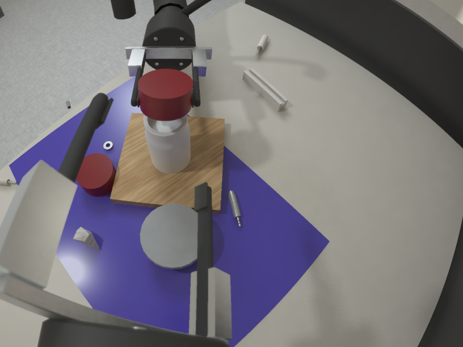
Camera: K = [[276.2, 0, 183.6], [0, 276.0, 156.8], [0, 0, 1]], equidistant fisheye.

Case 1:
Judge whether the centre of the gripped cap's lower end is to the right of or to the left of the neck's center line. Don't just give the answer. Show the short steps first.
Leading end at (165, 104), neck at (165, 117)
Gap along the axis ≈ 23.3 mm
Pushed straight on, it lands at (167, 117)
Its miss has a component of 2.1 px to the right
Scale that way ≈ 0.86 px/mm
Offset = 2.1 / 0.86 = 2.4 mm
Answer: right

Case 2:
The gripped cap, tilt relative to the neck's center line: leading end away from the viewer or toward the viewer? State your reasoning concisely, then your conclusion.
Leading end at (165, 104)
20 mm back along its center line: (165, 89)
If it were straight, that would be at (164, 91)
The difference has a component of 2.5 px away from the viewer
At about 0.68 px/mm, that's 2.5 / 0.68 = 3.7 mm
Its rear end leans asin(3.7 / 20) = 11° that way, so its leading end points toward the viewer
Answer: toward

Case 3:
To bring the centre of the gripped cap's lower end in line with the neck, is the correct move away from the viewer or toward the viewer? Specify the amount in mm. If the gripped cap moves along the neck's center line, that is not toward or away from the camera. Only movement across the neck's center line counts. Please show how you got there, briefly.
Leading end at (165, 104), neck at (165, 117)
Gap along the axis ≈ 23.3 mm
Pushed straight on, it lands at (167, 117)
Its miss has a component of 0.3 px toward the viewer
Scale that way ≈ 0.67 px/mm
Offset = 0.3 / 0.67 = 0.4 mm
Answer: 0.4 mm away
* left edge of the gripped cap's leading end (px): (139, 106)
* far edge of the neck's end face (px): (163, 101)
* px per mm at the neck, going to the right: 0.9
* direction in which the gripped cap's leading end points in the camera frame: [-0.03, 0.66, 0.75]
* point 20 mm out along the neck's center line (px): (163, 106)
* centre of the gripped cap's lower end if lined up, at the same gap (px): (163, 104)
